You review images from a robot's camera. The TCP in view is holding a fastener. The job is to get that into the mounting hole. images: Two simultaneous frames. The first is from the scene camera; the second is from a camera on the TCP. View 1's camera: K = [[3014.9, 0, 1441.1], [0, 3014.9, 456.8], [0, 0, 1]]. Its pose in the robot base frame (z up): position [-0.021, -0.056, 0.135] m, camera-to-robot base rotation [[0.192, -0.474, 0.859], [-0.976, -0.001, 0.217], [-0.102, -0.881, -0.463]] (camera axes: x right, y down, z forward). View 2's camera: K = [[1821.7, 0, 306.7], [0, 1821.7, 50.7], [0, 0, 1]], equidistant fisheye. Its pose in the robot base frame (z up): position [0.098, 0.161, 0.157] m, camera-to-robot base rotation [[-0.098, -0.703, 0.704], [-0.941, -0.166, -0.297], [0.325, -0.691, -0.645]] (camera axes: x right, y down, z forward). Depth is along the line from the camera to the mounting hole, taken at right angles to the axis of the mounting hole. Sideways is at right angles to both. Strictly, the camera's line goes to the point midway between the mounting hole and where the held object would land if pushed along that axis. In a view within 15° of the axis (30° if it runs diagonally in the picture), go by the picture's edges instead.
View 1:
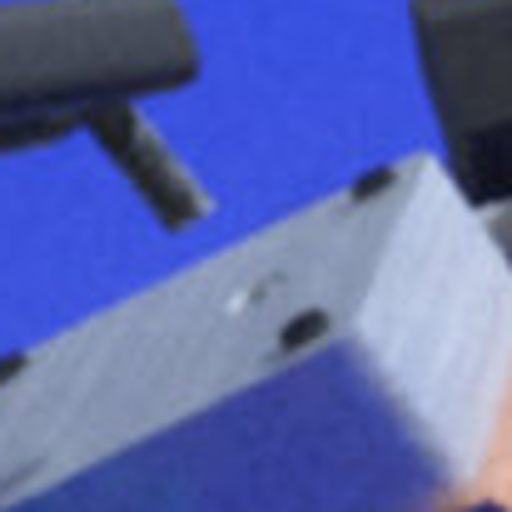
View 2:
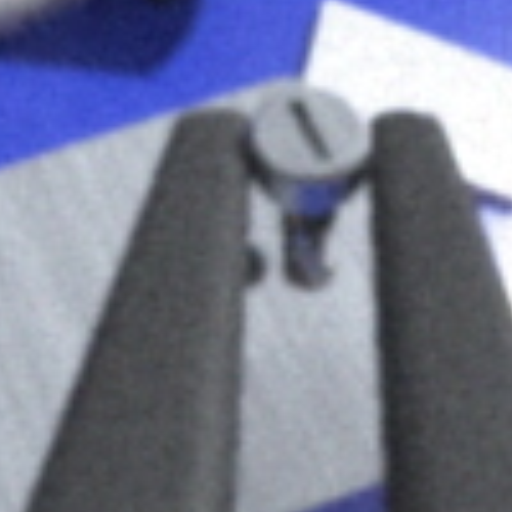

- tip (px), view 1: [192, 219]
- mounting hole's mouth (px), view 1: [256, 291]
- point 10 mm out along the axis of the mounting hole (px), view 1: [190, 203]
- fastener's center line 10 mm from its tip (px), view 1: [118, 127]
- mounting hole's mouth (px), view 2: [236, 265]
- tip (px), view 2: [309, 270]
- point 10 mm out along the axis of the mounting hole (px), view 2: [236, 206]
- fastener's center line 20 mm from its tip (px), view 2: [309, 140]
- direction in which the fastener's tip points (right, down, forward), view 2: [0.00, 0.61, 0.79]
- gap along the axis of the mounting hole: 10.8 mm
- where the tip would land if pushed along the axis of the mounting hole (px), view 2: [305, 332]
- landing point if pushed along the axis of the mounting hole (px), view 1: [265, 317]
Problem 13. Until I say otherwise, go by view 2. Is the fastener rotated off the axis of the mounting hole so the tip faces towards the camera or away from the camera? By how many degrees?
away, 1 degree
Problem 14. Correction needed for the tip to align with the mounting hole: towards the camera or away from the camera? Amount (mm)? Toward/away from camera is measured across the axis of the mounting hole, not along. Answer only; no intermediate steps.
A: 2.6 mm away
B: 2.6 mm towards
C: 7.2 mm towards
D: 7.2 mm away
D
